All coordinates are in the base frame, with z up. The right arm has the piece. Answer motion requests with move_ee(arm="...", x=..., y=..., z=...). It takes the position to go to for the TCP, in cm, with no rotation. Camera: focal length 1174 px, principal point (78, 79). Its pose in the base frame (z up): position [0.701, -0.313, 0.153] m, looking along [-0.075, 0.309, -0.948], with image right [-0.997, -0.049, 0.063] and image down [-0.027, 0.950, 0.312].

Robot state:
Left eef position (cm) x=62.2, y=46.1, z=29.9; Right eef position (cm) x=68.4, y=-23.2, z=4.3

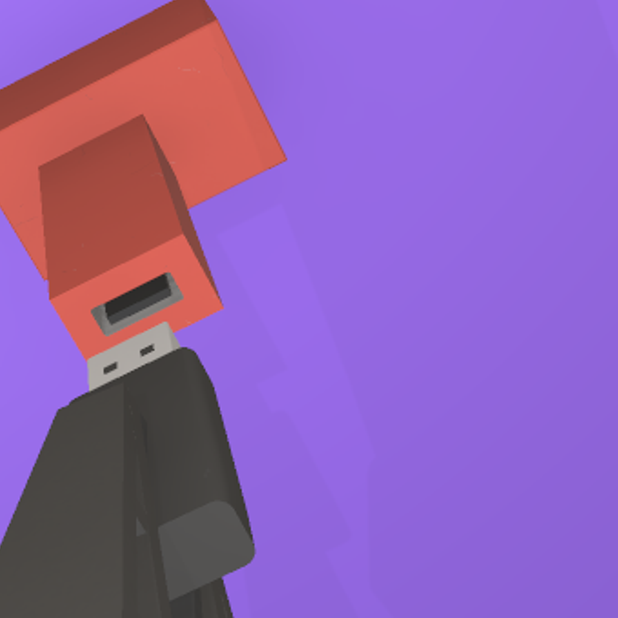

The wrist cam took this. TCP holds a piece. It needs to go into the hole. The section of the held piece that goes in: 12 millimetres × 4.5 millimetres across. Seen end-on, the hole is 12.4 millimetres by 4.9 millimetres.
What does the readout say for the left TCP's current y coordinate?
46.1 cm
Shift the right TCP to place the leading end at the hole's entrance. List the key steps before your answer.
Now at x=68.4, y=-23.2, z=4.3
Move by x=-0.1, y=-0.3, z=-0.7
x: 68.4 - 0.1 = 68.3
y: -23.2 - 0.3 = -23.5
z: 4.3 - 0.7 = 3.6
Answer: move_ee(arm="right", x=68.3, y=-23.5, z=3.6)
